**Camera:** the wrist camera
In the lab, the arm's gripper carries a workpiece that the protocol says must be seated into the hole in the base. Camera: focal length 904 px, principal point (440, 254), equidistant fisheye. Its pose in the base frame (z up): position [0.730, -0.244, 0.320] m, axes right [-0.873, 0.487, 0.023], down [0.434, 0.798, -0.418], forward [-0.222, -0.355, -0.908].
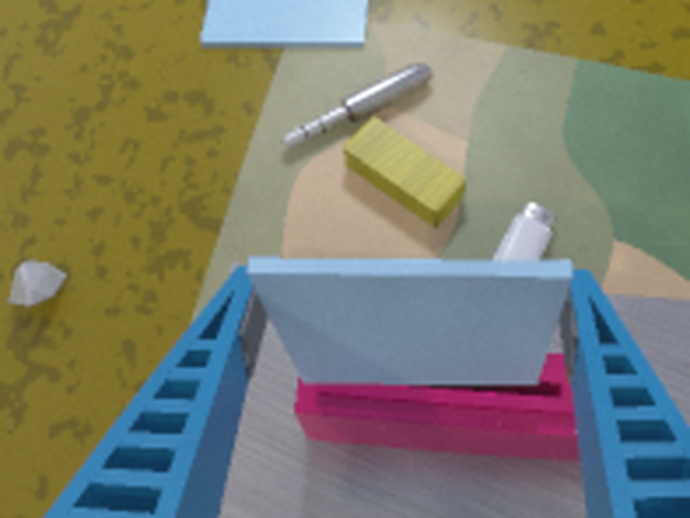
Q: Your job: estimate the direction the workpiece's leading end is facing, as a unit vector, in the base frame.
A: [-0.03, 0.01, -1.00]
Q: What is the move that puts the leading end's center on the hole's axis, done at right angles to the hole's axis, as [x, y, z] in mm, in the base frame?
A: [-7.1, 2.8, 0.0]
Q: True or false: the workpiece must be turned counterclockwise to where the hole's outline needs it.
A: False
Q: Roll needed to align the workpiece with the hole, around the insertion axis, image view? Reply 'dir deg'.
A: cw 4
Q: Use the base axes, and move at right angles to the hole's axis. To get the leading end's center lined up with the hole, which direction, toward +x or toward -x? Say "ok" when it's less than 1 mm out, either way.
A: -x
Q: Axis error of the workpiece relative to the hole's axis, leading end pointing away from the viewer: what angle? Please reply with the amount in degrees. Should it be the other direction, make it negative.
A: 0
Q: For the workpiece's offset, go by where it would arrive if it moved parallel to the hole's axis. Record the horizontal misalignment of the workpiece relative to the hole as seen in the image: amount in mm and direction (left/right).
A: 7.6 mm left
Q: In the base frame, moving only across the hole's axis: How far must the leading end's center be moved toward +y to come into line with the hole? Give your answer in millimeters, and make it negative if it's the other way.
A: 2.8
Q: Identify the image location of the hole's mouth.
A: (447, 381)
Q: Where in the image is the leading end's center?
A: (419, 378)
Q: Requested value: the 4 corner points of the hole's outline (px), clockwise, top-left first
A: (333, 364), (561, 382), (561, 397), (331, 378)
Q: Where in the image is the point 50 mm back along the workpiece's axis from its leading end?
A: (412, 312)
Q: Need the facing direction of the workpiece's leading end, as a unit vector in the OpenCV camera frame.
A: [0.01, 0.41, 0.91]
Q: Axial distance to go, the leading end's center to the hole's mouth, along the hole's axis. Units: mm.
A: Hard to tell at this size: about 1 to 27 mm. A closer look would help.
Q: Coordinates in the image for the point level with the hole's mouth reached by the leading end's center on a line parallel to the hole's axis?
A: (419, 384)
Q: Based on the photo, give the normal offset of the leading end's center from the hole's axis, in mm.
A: 7.7 mm
